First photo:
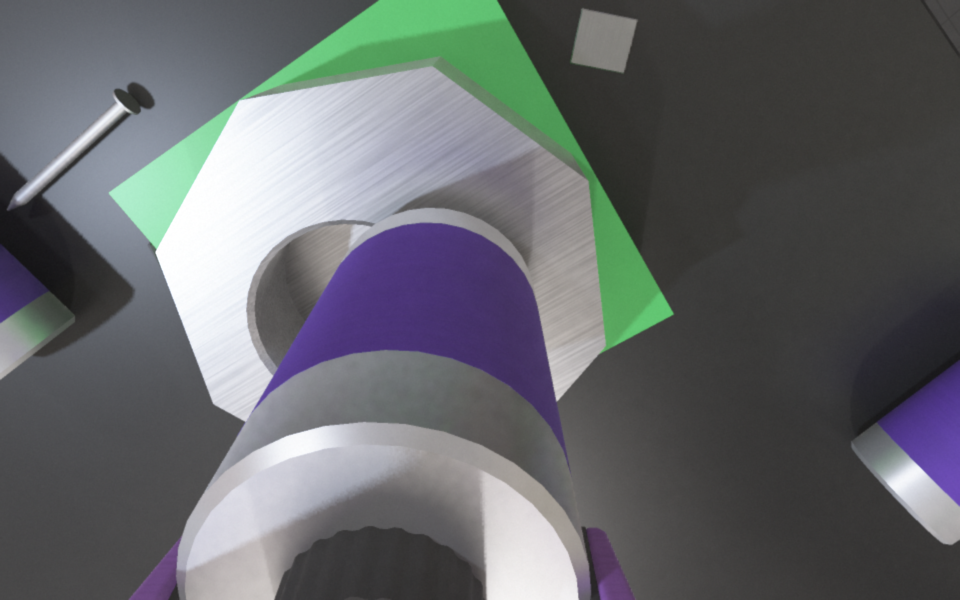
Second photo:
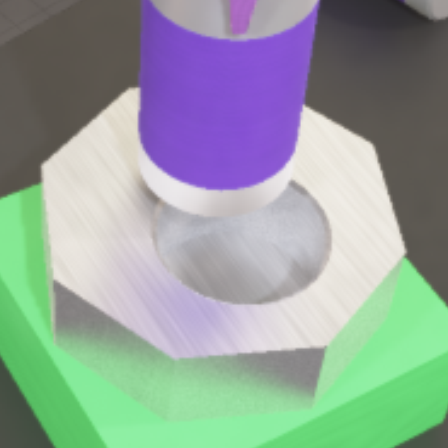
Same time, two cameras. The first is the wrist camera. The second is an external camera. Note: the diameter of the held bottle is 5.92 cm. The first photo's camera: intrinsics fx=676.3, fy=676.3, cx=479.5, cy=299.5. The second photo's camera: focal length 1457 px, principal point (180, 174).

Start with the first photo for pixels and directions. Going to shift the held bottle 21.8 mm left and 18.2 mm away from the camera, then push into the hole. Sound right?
Yes. It's already straight, so go ahead.
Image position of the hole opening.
(354, 323)
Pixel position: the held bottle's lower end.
(434, 304)
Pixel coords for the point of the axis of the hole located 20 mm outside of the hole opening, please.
(342, 353)
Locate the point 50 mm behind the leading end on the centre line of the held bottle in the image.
(420, 388)
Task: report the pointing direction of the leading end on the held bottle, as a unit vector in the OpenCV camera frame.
[0.00, -0.38, 0.93]
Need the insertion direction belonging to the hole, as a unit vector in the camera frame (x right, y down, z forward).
[0.00, -0.40, 0.92]
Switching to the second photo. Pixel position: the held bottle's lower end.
(215, 160)
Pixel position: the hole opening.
(241, 232)
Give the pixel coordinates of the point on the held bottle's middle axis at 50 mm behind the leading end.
(224, 65)
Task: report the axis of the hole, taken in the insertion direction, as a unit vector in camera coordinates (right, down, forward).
[-0.06, 0.66, 0.75]
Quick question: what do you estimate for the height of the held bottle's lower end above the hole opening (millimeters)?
9.8 mm
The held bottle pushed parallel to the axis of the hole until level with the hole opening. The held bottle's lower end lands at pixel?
(213, 177)
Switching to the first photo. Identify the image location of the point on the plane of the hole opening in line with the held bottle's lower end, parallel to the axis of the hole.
(436, 291)
